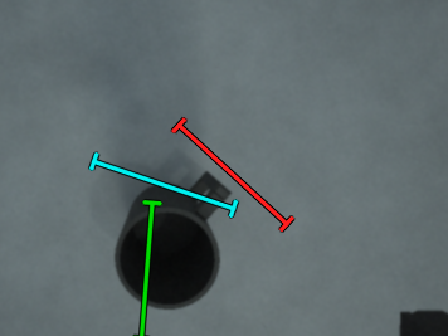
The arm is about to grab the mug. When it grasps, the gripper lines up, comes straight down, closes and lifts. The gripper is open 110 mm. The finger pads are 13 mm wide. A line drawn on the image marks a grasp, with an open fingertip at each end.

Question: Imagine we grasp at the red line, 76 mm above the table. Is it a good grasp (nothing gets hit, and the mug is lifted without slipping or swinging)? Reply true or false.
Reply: false
